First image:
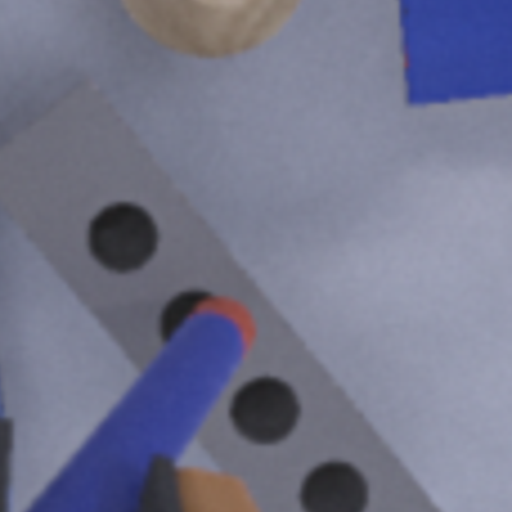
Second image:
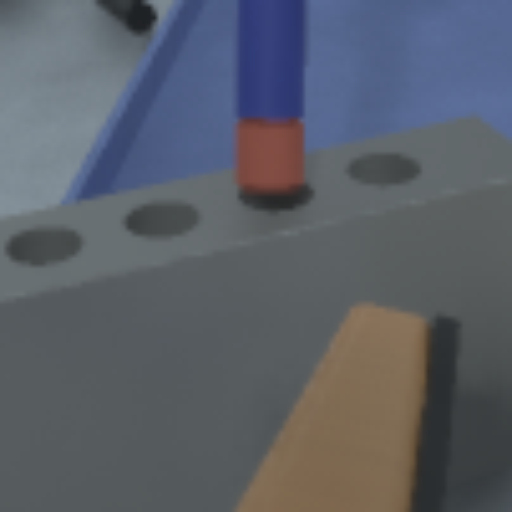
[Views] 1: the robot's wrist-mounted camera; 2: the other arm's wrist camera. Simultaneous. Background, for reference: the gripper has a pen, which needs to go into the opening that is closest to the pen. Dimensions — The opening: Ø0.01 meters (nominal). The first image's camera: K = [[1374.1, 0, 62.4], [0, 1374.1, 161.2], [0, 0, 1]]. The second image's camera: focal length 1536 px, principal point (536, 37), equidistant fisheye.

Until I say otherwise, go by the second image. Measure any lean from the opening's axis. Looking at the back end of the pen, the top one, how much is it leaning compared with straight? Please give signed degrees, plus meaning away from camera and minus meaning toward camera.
+20°
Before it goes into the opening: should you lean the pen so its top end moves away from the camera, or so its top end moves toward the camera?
toward
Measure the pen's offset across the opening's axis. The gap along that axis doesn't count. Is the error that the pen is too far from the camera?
No
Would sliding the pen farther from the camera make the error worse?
No
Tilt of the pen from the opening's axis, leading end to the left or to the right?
Left
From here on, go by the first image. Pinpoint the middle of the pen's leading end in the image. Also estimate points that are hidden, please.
(224, 326)
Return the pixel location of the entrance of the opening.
(194, 325)
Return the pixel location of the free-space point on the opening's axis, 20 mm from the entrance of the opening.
(216, 360)
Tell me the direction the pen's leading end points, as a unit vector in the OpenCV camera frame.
[0.30, -0.15, 0.94]
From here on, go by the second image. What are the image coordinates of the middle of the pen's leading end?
(269, 189)
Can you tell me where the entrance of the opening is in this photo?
(276, 193)
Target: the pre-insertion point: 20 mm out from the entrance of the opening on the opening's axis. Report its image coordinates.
(270, 51)
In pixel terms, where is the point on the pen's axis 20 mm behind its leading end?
(271, 33)
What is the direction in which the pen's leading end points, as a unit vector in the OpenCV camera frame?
[-0.02, 1.00, 0.01]
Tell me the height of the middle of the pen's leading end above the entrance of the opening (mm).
2.5 mm
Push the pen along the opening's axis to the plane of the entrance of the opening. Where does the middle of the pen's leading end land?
(269, 206)
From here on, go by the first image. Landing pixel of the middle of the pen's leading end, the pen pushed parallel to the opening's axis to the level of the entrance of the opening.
(221, 323)
